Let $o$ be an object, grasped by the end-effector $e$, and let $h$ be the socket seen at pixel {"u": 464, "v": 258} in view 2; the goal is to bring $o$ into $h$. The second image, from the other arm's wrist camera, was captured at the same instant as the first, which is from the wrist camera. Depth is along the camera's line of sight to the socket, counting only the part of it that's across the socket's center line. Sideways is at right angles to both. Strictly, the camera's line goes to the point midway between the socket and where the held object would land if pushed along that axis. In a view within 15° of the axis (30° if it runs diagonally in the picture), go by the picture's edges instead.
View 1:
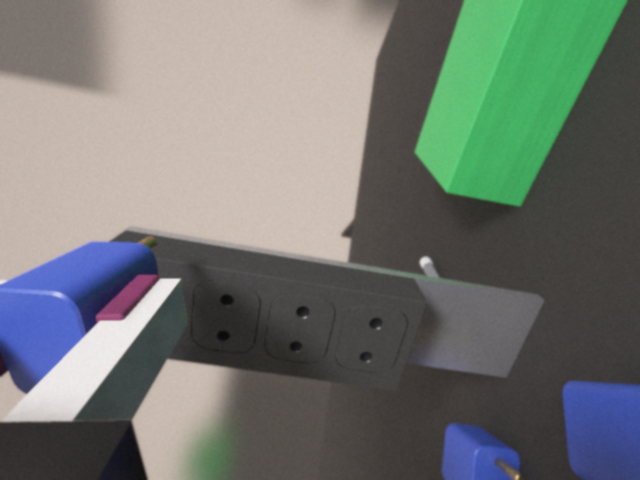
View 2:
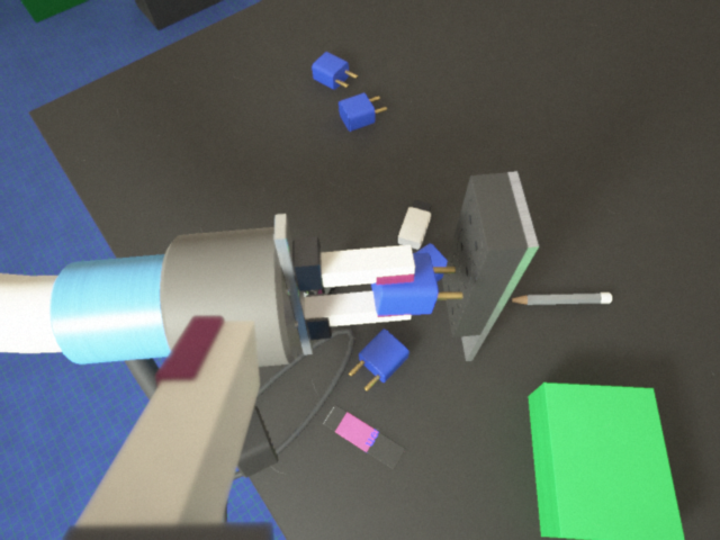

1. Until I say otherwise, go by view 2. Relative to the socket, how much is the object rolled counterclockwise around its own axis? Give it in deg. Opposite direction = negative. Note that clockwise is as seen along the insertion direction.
11
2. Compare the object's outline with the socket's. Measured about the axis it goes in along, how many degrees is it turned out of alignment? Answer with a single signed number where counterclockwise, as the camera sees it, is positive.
+11 degrees
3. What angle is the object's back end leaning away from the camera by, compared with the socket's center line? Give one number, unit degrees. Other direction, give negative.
-7
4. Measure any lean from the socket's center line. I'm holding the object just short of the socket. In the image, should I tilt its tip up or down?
Up
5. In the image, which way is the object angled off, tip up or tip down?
Tip down
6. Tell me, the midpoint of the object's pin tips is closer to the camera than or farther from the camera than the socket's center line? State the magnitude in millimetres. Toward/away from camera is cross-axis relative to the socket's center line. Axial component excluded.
34.8 mm closer
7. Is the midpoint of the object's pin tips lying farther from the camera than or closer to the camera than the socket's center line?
Closer
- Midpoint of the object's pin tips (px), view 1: [156, 265]
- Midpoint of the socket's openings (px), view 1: [225, 318]
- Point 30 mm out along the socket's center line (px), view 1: [205, 366]
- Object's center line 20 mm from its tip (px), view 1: [122, 290]
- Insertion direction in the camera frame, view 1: [-0.02, -0.37, 0.93]
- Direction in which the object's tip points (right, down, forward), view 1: [0.12, -0.35, 0.93]
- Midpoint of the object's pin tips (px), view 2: [458, 282]
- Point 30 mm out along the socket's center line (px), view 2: [419, 262]
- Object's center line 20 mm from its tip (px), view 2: [425, 283]
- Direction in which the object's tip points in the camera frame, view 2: [0.99, -0.02, 0.14]
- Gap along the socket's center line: 12.6 mm
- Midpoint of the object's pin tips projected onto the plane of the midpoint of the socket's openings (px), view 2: [479, 280]
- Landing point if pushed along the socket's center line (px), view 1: [170, 251]
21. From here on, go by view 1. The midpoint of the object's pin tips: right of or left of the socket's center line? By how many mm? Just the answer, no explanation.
34.2 mm left
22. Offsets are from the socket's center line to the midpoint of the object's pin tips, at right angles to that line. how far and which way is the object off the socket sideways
34.2 mm left
